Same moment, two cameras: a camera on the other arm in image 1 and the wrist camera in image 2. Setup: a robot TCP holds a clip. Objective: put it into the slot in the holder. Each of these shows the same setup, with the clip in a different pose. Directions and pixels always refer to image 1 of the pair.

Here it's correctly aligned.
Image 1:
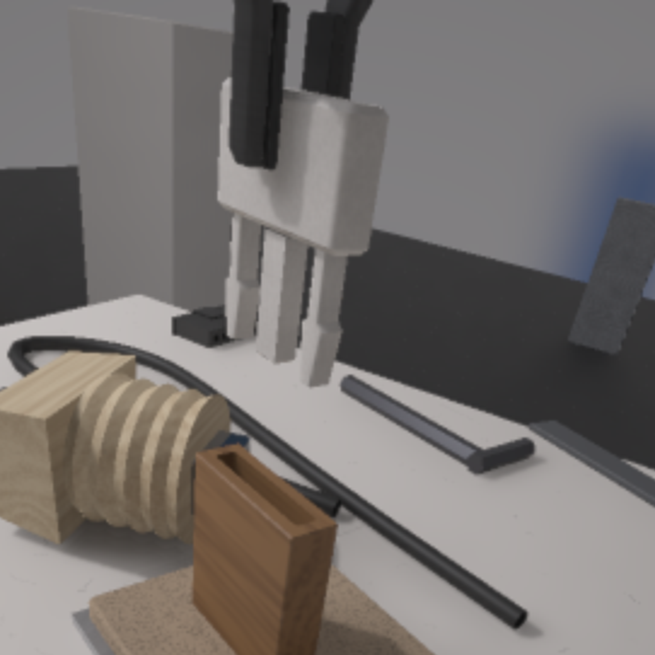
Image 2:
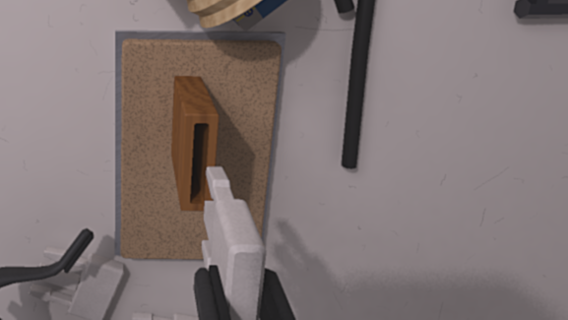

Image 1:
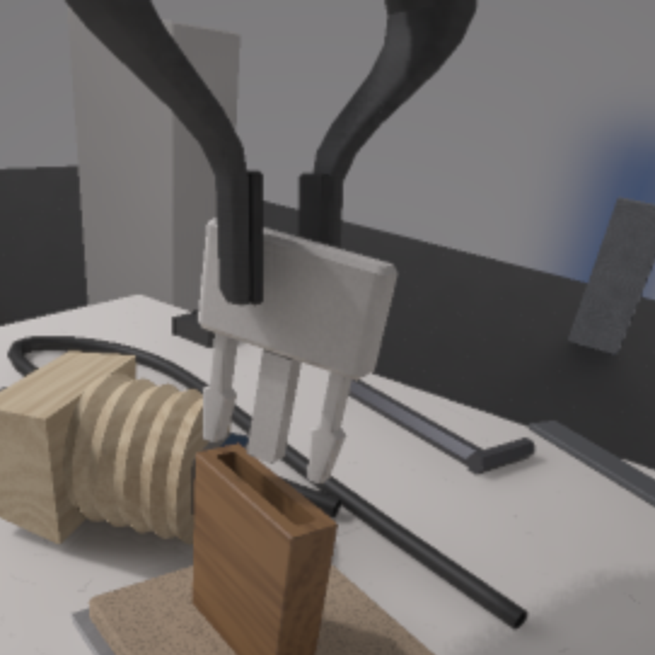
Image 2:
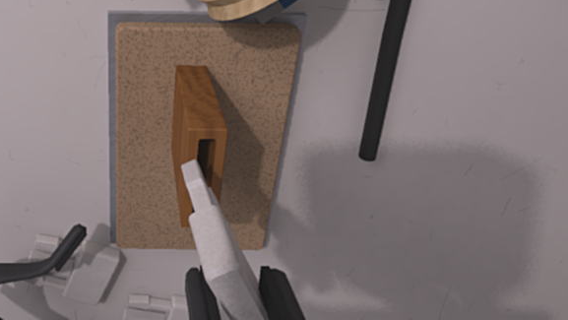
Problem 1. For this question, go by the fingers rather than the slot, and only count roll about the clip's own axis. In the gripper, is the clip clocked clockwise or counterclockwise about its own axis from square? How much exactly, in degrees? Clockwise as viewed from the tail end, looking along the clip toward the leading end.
27° counterclockwise
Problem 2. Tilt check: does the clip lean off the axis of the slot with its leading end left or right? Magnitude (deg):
4° left
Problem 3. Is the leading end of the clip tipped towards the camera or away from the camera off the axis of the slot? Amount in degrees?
4° towards
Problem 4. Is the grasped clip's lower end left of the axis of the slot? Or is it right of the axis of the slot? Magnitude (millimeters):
0.1 mm left
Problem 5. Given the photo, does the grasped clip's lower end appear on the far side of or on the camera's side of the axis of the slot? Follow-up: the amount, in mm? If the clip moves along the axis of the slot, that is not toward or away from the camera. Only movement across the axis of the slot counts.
0.1 mm to the far side

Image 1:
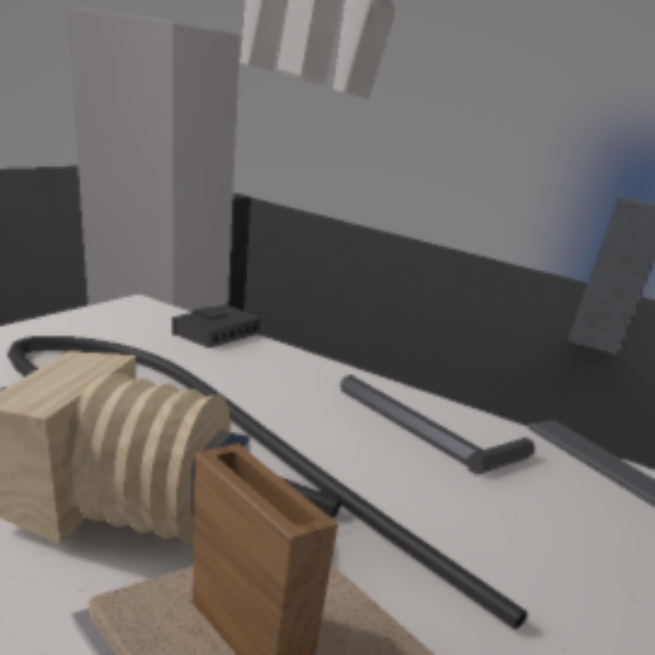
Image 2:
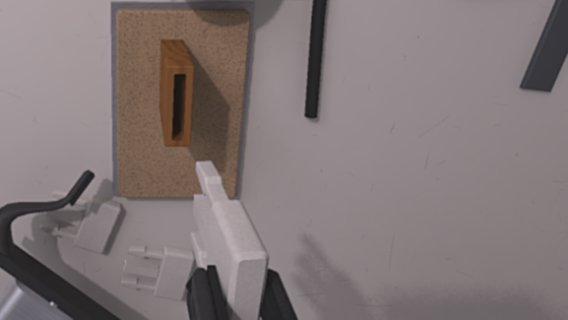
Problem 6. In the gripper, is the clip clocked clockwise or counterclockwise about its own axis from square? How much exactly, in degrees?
0°
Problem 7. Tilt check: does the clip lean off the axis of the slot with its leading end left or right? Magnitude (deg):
6° left
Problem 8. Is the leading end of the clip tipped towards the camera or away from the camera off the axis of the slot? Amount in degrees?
1° towards
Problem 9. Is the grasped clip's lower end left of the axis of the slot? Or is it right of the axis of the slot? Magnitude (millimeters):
0.0 mm
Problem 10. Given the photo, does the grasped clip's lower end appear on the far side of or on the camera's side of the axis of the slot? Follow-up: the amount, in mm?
0.1 mm to the far side

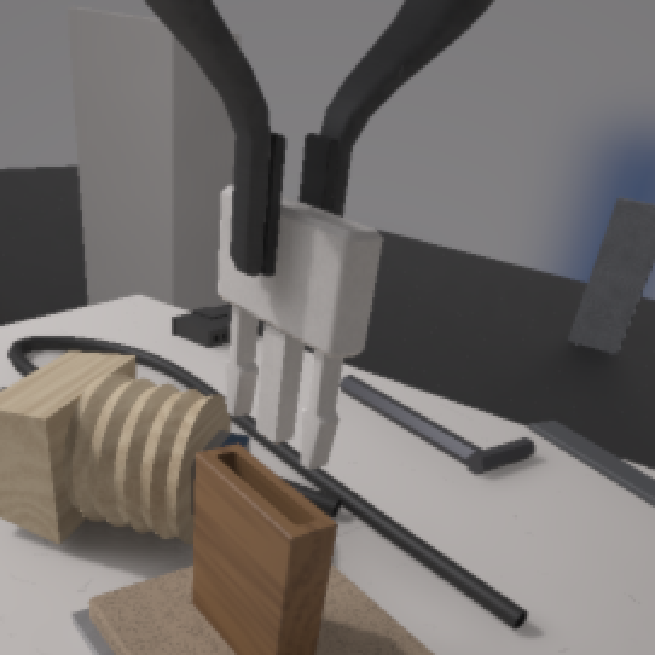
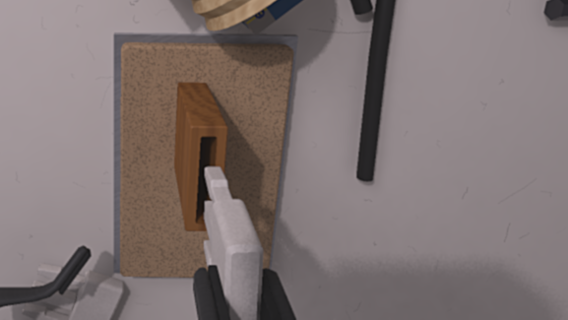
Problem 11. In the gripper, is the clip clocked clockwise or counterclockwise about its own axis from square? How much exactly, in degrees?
3° counterclockwise
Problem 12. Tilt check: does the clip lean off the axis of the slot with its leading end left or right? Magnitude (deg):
0°
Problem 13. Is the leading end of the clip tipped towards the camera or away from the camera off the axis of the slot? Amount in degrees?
0°
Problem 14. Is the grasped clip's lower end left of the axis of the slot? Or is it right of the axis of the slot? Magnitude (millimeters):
1.3 mm right
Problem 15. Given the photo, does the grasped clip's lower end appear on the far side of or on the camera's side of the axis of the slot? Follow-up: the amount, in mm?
1.6 mm to the camera's side

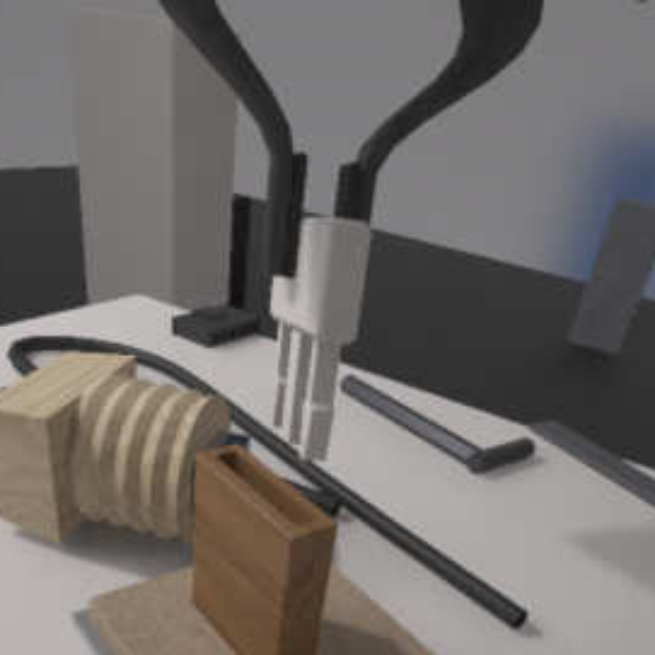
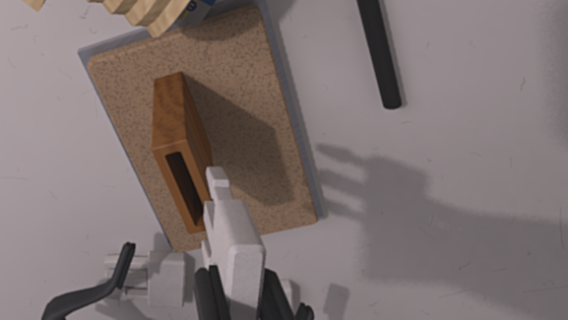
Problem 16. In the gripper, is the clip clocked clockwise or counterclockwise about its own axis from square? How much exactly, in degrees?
0°
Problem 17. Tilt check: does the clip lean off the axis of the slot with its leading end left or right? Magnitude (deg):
0°
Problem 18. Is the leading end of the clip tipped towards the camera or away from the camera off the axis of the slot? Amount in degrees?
12° towards
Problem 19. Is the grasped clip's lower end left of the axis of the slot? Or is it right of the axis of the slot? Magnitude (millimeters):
5.4 mm right
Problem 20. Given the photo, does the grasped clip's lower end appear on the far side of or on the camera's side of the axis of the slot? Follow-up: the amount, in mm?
3.4 mm to the far side

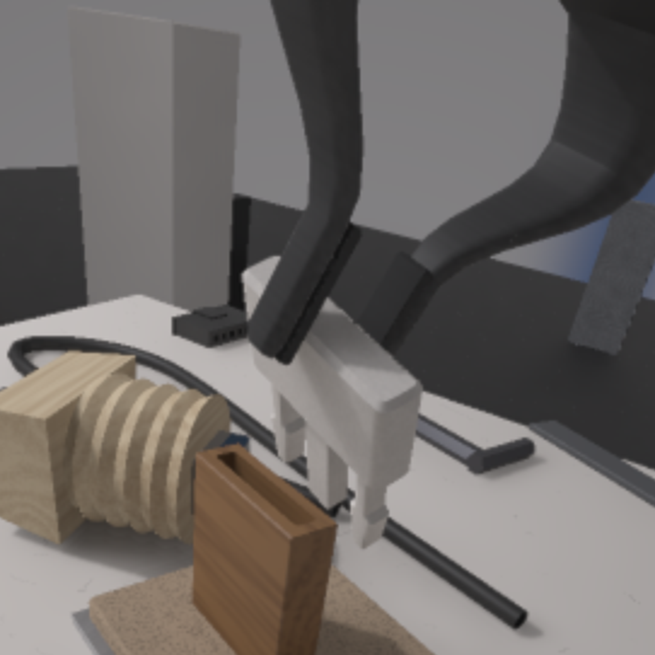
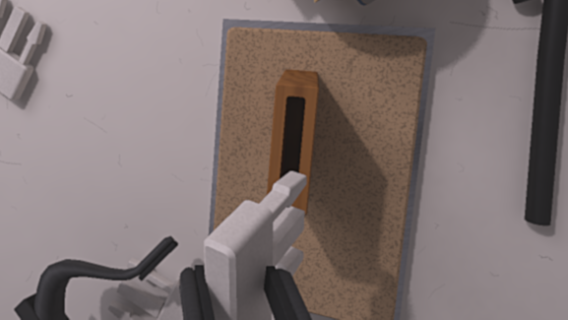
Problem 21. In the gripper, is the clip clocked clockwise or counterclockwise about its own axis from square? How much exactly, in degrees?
7° counterclockwise
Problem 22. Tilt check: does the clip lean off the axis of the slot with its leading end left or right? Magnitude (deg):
7° right
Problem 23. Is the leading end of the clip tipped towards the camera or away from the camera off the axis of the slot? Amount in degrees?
24° away
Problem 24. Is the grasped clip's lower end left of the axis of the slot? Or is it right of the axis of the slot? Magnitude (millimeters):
12.4 mm right
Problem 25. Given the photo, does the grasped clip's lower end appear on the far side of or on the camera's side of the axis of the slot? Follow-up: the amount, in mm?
10.7 mm to the camera's side
